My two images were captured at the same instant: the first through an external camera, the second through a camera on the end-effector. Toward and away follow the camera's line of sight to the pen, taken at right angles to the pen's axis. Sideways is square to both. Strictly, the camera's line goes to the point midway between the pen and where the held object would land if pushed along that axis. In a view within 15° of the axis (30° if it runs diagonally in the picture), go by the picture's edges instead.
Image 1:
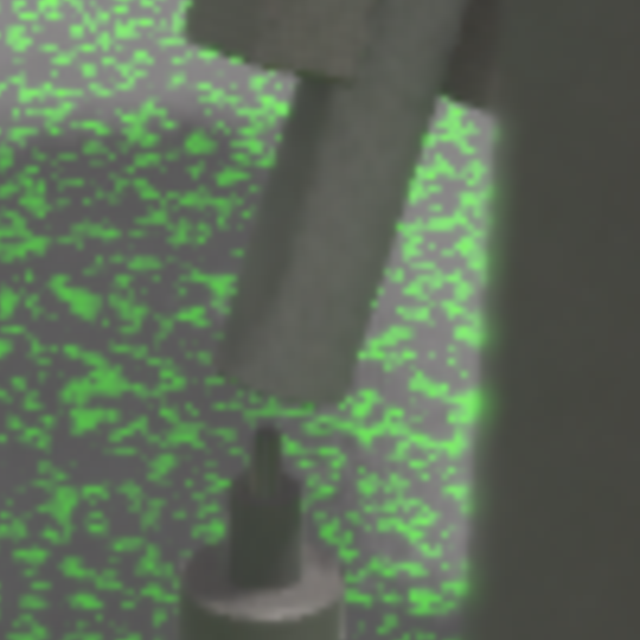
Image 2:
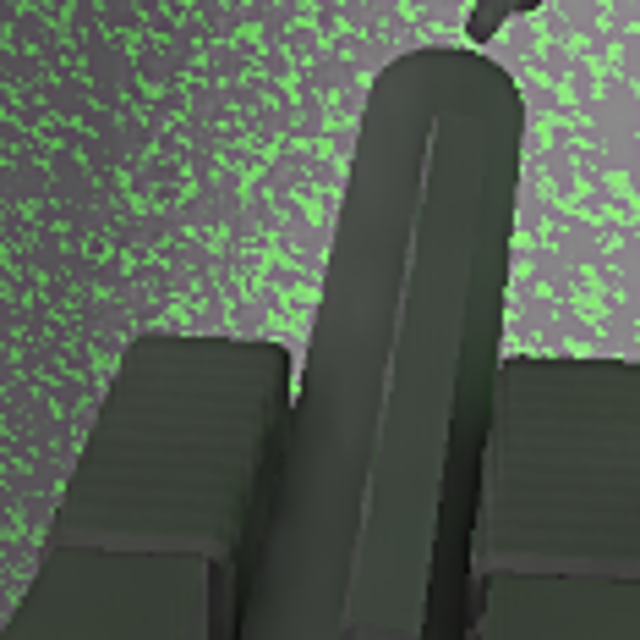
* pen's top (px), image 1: [267, 431]
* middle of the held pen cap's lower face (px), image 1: [277, 384]
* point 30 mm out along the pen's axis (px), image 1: [280, 98]
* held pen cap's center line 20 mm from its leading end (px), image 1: [348, 152]
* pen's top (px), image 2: [477, 33]
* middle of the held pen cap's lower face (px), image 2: [445, 110]
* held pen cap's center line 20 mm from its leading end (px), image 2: [405, 346]
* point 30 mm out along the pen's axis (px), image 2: [263, 409]
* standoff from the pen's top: 5.4 mm
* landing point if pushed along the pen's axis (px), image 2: [477, 54]
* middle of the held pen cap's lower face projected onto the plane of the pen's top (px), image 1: [275, 443]

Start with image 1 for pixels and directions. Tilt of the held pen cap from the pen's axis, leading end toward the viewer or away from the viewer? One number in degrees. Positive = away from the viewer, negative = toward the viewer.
-14

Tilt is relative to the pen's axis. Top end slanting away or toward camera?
away

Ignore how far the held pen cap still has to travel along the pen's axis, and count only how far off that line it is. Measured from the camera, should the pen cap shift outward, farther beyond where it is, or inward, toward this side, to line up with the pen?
Outward

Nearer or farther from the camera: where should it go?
farther

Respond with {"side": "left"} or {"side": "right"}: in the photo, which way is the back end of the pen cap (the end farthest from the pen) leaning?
{"side": "right"}

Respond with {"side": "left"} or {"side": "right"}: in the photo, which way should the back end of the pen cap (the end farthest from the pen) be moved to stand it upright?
{"side": "left"}
